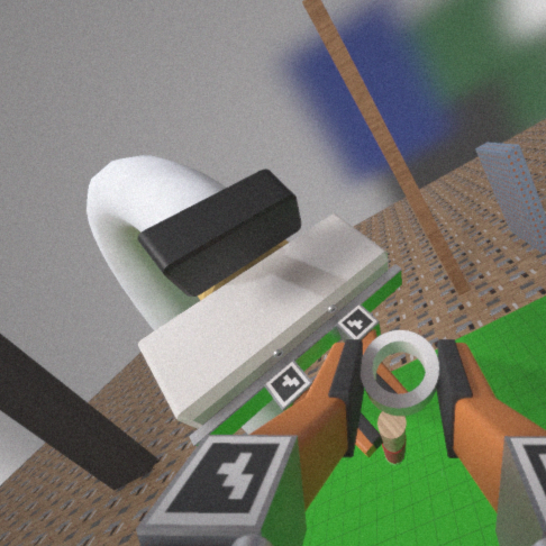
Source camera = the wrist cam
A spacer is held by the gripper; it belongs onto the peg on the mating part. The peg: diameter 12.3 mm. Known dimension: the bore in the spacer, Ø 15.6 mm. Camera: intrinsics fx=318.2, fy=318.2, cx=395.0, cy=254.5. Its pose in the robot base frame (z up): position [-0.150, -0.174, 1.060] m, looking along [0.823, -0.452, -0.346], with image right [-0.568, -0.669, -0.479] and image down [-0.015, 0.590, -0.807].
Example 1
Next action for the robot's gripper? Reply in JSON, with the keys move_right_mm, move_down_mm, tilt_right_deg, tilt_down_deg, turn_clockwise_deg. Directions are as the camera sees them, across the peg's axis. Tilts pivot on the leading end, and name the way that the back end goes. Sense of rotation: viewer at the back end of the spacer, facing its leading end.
{"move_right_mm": -3.9, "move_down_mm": 3.4, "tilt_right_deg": 3, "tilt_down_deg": 3, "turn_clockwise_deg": 0}

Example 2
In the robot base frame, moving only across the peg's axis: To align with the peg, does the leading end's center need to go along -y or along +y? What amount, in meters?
+y, 0.005 m

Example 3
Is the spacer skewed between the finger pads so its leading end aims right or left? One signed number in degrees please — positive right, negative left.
3

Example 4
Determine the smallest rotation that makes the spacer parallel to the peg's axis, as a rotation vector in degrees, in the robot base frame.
[0, -4, 0]

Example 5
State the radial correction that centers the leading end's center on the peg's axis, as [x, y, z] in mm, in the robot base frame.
[0.5, 5.1, 0.4]

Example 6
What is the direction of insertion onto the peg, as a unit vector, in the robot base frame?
[0.63, 0.00, -0.78]
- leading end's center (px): (400, 376)
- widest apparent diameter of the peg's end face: 32 px
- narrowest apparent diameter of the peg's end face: 28 px
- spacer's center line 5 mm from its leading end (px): (399, 370)
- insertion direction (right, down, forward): [0.01, 0.62, 0.79]

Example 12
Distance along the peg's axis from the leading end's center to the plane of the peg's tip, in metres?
Unclear when looking along the axis: about 0.043 to 0.060 m. A side view would help.
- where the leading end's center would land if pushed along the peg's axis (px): (400, 413)
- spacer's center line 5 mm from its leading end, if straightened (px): (400, 371)
